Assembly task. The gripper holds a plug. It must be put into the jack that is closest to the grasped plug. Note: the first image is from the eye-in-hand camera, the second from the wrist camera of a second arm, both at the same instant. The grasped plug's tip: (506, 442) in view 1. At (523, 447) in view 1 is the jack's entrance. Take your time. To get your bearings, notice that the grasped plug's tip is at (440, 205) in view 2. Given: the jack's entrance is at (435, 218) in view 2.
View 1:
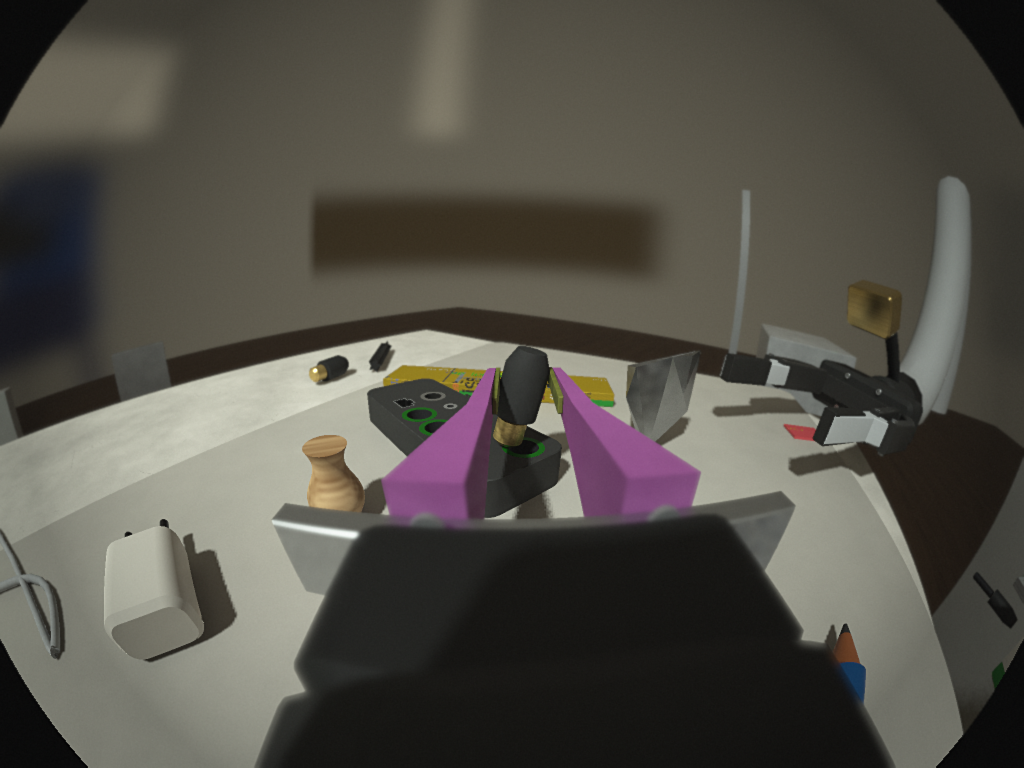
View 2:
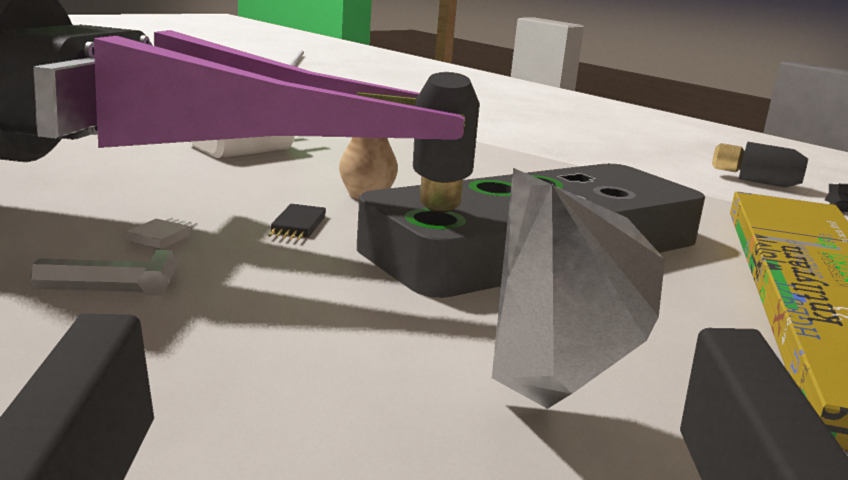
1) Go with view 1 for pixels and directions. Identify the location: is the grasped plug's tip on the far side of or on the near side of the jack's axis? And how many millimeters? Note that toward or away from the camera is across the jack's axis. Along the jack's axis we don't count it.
far side, 0.2 mm
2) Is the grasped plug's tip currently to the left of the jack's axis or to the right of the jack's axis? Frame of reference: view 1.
left
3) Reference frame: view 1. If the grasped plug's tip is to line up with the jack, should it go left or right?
right
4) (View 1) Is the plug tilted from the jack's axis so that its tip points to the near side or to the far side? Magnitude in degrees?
near side, 0.7 deg
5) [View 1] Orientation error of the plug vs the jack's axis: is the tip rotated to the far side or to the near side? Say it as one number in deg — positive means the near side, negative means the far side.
0.7
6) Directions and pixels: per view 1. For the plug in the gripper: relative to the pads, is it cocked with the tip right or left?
left
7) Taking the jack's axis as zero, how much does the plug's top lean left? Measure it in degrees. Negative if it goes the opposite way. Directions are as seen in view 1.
-12.5
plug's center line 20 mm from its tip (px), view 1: (518, 401)
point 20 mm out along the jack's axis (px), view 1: (525, 405)
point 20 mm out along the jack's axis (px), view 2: (440, 157)
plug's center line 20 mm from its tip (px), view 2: (444, 149)
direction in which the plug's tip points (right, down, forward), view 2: [-0.05, 0.84, 0.55]
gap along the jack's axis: 2.0 mm
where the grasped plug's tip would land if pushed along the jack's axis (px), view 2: (439, 211)
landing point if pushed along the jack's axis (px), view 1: (506, 446)
